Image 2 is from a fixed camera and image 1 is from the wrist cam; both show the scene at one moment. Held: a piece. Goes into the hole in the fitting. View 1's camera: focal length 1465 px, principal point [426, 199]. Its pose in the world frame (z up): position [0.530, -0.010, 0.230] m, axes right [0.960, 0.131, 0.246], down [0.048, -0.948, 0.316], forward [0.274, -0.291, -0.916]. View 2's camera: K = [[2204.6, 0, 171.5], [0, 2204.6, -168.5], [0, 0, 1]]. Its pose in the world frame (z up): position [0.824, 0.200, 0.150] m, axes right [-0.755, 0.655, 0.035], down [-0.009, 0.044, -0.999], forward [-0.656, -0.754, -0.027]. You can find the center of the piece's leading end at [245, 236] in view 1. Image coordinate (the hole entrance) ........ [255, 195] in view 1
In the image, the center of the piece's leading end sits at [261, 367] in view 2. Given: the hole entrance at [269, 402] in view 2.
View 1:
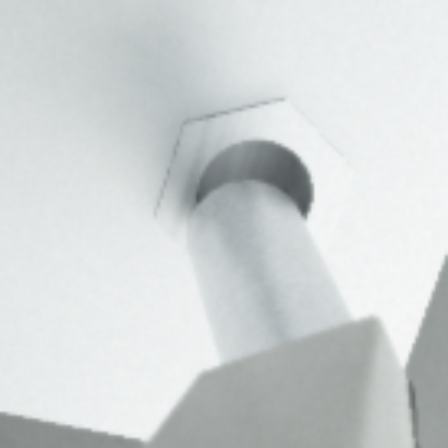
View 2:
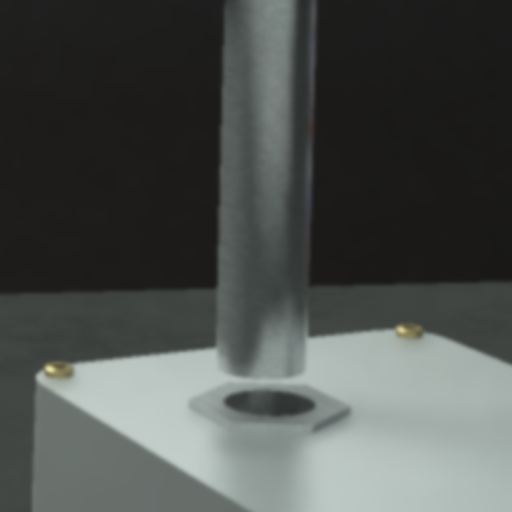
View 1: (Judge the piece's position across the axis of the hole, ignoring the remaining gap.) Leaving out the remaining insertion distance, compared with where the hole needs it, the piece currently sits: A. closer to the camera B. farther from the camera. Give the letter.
B
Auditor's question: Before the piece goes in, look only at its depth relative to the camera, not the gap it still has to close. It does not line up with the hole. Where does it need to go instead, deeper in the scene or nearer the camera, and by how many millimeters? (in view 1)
Nearer the camera, 2.9 mm
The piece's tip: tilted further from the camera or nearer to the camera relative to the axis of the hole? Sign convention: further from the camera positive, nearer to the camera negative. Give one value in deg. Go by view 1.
-1
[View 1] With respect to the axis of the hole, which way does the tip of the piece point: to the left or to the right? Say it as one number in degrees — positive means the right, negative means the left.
0
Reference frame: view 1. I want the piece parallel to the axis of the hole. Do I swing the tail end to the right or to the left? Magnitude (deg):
0°
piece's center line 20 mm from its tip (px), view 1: [268, 294]
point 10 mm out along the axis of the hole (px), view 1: [266, 220]
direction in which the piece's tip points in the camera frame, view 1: [-0.25, -0.33, 0.91]
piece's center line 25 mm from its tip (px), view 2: [264, 223]
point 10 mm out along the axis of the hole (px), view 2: [271, 344]
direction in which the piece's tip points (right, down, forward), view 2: [-0.02, 1.00, 0.02]
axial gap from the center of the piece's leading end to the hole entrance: 4.9 mm
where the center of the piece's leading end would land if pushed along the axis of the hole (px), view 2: [260, 395]
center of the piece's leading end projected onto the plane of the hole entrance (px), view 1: [240, 224]
